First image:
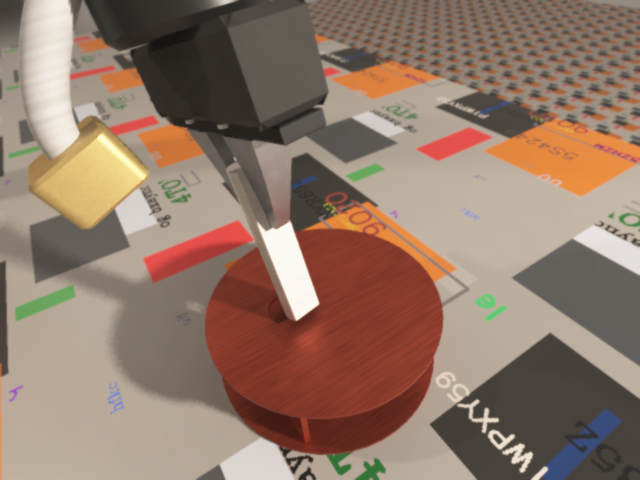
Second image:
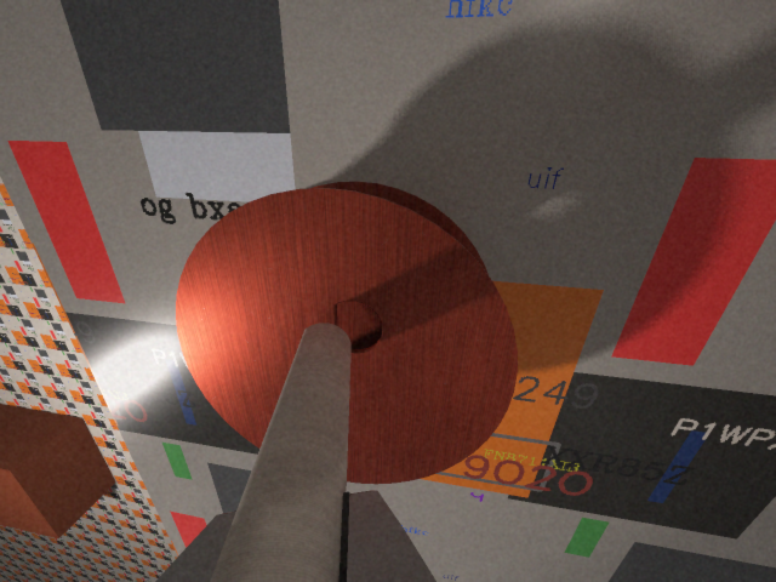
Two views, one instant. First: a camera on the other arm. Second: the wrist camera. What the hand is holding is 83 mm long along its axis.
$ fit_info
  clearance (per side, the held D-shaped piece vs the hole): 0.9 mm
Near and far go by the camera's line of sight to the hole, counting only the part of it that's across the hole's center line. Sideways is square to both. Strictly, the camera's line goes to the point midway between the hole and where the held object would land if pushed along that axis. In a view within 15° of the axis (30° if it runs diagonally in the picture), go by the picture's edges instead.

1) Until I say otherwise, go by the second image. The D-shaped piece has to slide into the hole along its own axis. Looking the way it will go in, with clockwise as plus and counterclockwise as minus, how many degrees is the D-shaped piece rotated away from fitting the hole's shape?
-7°

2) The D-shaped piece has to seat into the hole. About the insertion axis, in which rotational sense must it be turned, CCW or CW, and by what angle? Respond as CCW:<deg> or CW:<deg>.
CW:7

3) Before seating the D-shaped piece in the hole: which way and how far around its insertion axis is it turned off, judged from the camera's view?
counterclockwise 7°

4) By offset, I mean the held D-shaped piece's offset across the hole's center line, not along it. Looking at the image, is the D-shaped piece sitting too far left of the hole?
Yes

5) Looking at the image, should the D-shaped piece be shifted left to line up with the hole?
No

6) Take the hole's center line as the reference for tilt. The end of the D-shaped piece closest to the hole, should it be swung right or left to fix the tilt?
It should be swung right.

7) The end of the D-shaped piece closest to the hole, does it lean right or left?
It leans left.

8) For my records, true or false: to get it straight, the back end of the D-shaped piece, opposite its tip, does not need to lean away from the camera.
False

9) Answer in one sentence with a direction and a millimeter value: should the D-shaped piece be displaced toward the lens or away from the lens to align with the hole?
It should be displaced 9.0 mm toward the lens.
